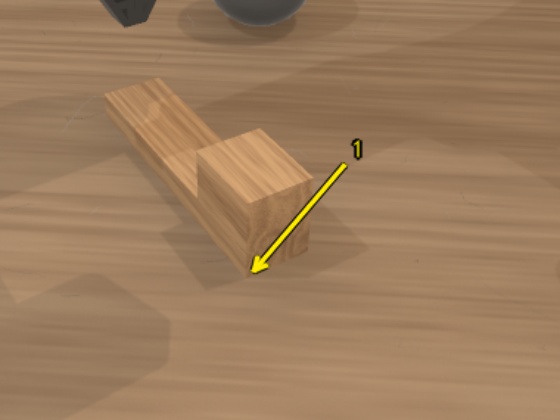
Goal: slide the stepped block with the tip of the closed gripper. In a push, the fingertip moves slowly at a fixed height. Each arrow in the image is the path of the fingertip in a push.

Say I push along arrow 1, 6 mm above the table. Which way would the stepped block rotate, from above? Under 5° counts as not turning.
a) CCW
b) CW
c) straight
b
